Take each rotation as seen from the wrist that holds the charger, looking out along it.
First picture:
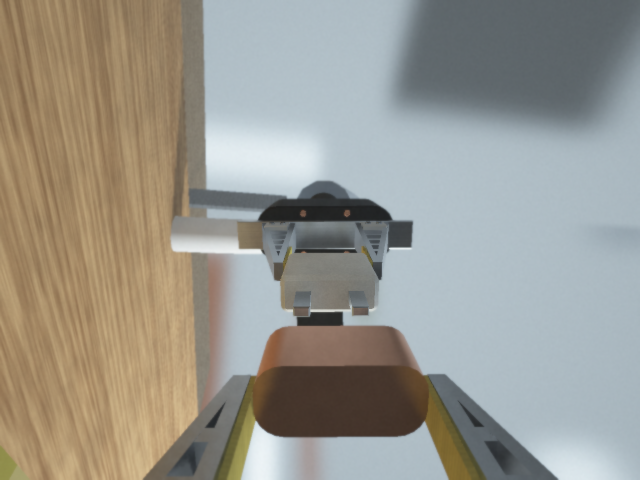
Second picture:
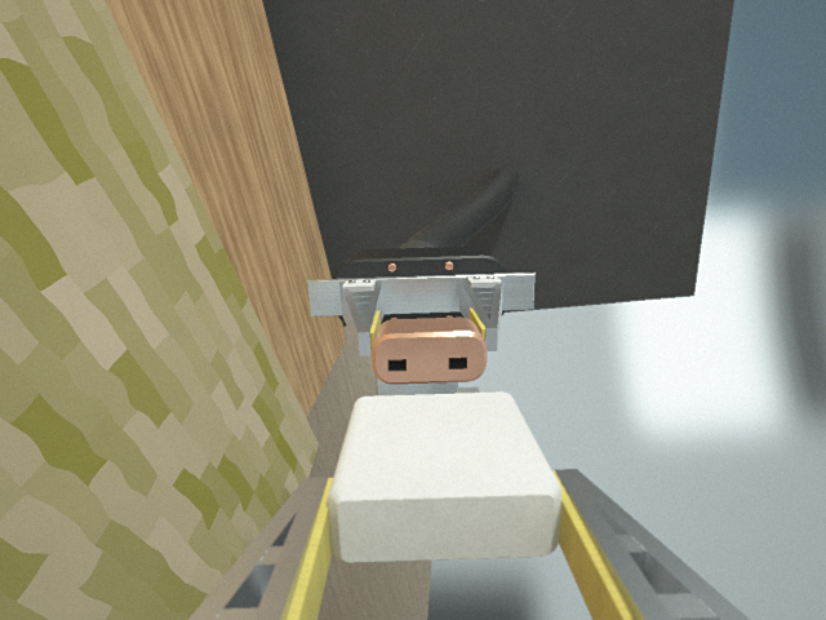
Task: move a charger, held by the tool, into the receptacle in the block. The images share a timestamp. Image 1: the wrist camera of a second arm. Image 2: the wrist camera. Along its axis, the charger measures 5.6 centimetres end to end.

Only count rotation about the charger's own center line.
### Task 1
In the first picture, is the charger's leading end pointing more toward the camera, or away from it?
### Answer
toward
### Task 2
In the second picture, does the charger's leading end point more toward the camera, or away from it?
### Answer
away
